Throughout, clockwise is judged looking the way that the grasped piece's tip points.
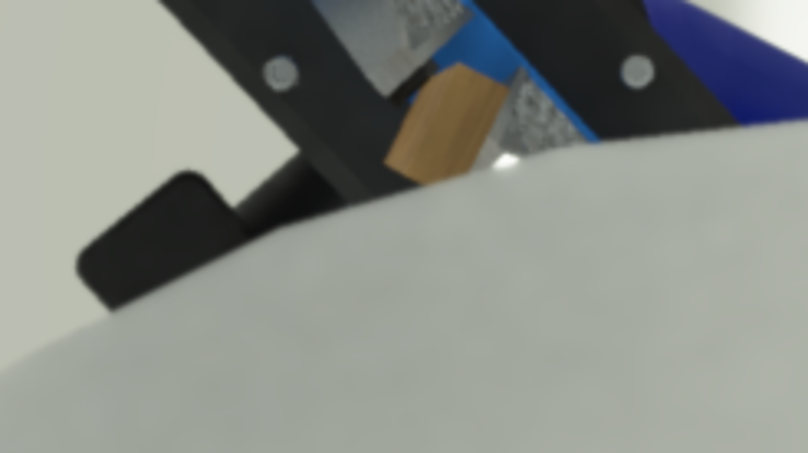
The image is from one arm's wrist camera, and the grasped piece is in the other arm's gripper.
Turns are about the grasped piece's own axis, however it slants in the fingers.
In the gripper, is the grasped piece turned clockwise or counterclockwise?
Clockwise
